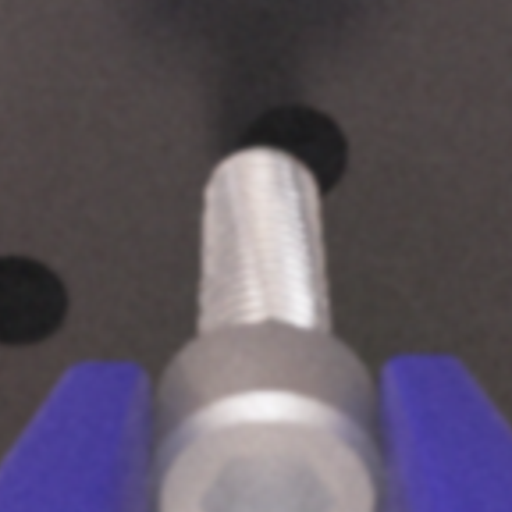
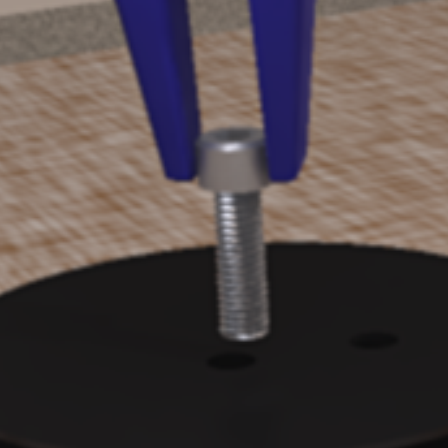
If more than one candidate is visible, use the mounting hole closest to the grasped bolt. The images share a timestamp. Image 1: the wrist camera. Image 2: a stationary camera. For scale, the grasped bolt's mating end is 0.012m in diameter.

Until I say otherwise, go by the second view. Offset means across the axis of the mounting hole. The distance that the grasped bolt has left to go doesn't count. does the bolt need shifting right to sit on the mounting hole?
no
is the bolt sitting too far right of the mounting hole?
yes
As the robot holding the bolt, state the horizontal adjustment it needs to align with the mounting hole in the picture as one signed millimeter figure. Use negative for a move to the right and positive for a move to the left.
+3.7 mm
